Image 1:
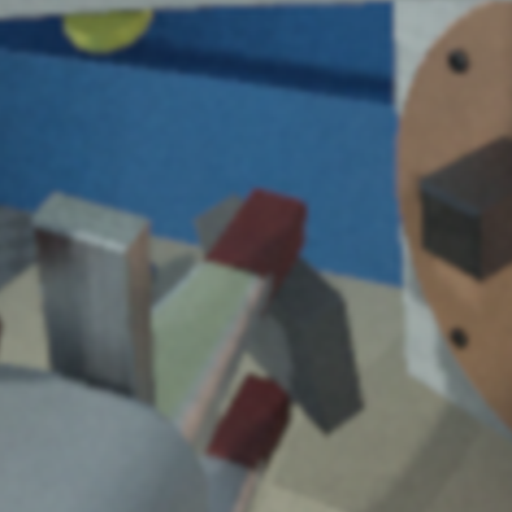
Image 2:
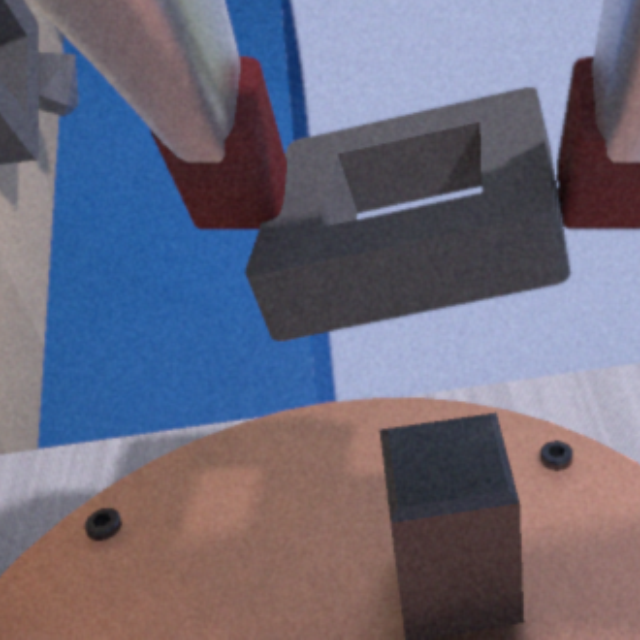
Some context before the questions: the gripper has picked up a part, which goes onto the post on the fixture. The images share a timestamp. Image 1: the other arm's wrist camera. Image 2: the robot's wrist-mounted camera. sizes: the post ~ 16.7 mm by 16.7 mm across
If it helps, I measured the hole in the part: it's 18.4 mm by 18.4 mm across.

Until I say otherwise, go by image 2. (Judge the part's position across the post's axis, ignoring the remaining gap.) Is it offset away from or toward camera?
Away

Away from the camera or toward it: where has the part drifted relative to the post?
Away from it

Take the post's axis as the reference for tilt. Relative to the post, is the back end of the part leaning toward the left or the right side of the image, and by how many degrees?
Toward the left side, 11 degrees

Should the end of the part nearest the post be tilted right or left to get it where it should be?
left

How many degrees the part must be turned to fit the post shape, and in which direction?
8° counterclockwise

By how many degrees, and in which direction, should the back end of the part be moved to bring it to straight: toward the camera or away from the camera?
5°, toward the camera

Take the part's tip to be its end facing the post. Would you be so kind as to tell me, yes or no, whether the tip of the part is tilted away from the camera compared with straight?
No

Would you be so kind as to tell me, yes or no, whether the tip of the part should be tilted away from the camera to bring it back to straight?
Yes
